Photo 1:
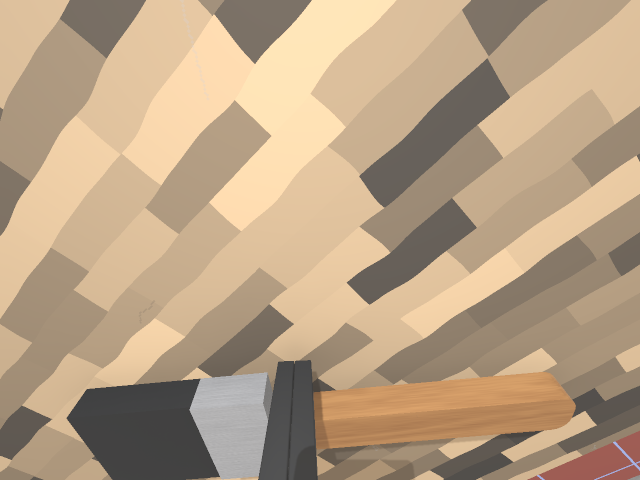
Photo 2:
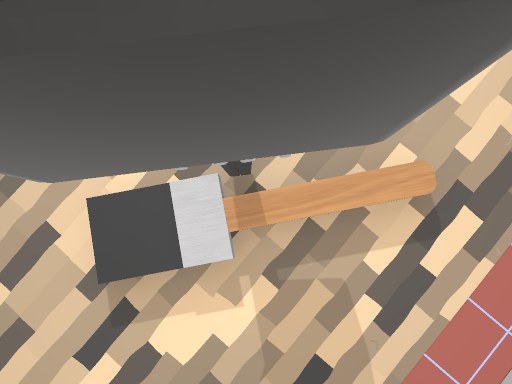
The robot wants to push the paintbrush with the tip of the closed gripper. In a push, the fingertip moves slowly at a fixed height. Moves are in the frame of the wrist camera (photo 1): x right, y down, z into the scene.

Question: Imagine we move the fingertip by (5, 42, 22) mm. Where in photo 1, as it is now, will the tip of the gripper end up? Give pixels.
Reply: (311, 453)

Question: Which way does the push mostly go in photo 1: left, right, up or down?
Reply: down

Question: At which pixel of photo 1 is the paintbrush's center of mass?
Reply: (280, 424)

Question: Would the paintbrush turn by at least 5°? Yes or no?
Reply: Yes
